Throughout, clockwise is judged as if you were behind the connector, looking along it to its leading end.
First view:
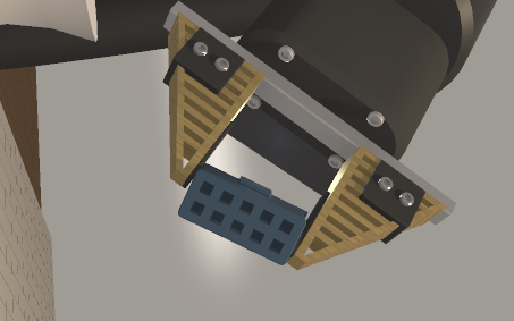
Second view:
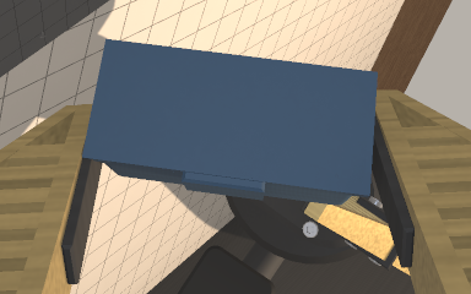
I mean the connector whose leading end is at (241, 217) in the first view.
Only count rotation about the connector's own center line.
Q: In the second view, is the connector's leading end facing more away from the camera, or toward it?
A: away
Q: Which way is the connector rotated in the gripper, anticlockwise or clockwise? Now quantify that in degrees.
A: clockwise, 10 degrees
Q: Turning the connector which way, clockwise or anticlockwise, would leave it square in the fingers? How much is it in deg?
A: anticlockwise, 10 degrees
